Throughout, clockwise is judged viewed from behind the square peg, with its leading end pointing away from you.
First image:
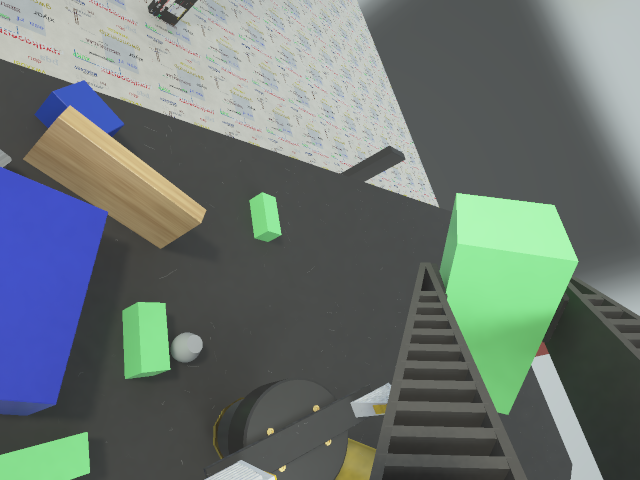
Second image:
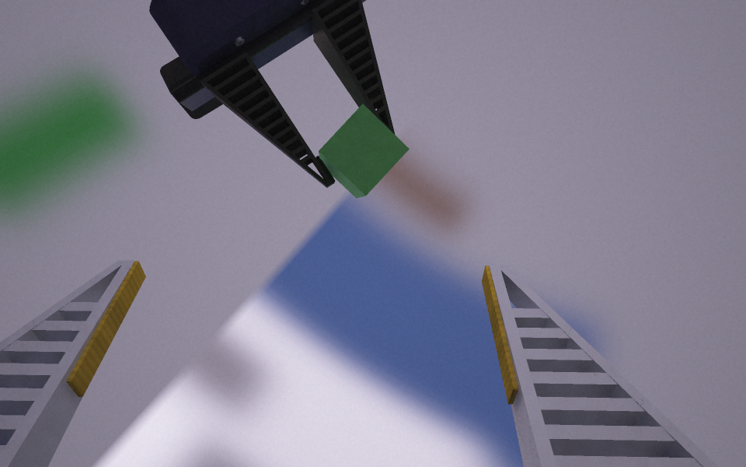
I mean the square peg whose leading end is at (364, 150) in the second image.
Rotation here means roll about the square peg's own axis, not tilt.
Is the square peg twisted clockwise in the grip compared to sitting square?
Yes
